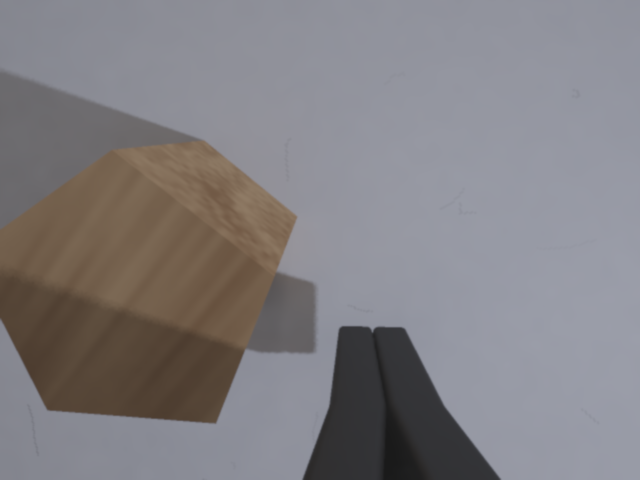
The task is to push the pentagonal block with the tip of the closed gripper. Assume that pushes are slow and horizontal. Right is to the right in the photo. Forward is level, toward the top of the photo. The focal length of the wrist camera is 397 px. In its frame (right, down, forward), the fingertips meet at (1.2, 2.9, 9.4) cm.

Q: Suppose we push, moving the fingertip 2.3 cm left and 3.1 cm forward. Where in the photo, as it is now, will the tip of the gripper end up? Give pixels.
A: (267, 238)

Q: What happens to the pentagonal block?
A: It slides, and turns counterclockwise by about 20° (seen from above).

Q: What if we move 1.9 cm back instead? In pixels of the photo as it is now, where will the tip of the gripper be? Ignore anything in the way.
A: (368, 431)

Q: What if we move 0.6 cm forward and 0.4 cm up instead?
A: (373, 351)
